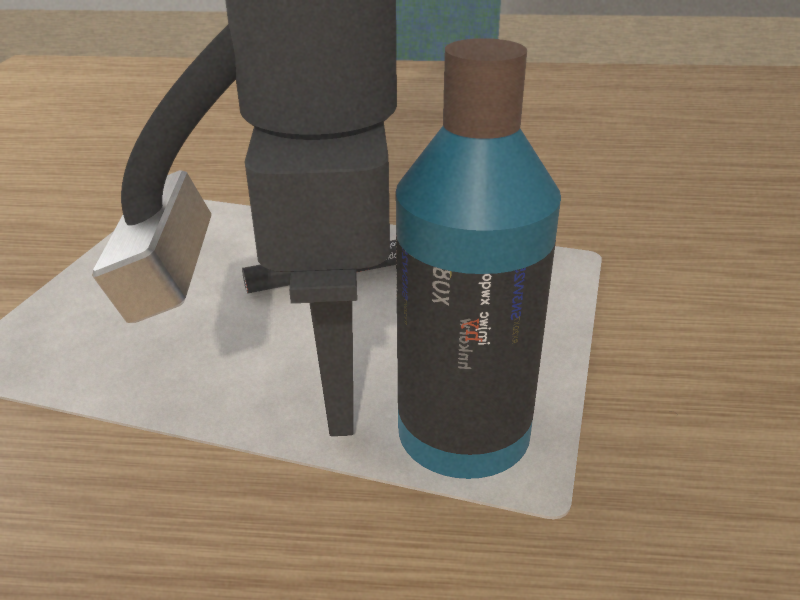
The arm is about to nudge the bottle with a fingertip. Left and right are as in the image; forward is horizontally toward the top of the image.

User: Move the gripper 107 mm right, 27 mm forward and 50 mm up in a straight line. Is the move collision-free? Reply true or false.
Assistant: false
